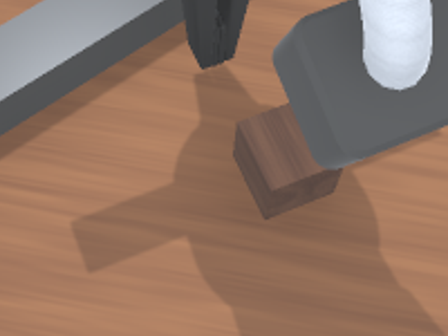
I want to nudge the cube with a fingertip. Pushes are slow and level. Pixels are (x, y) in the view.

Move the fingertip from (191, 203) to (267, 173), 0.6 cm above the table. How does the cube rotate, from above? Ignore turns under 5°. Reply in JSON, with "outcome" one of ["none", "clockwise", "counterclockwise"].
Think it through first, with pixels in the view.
In the view, it goes mostly right.
The center of mass is at (286, 158). Projected to the push's height, it's at (284, 167).
The push's line passes through the center of mass.
Pushing right, through the center of mass, slides it with almost no turn.
Answer: {"outcome": "none"}
